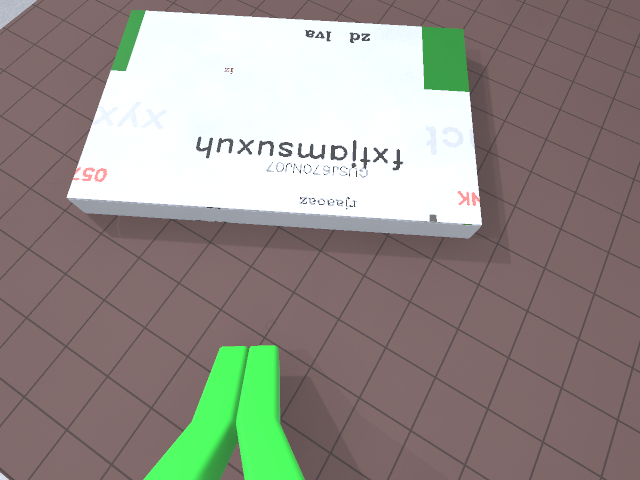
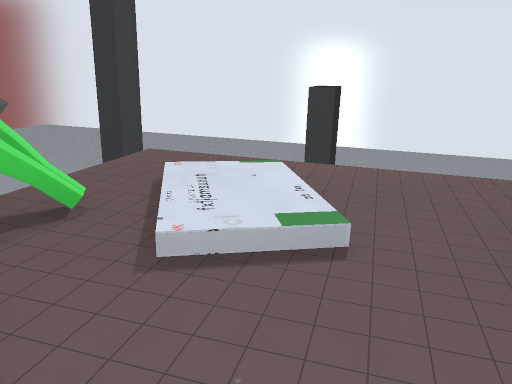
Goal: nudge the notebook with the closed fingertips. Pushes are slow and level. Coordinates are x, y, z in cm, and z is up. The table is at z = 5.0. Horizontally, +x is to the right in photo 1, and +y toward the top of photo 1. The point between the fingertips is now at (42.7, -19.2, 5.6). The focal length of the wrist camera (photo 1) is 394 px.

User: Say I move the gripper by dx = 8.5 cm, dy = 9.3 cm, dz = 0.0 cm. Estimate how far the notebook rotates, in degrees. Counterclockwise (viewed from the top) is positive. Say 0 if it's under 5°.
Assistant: 28
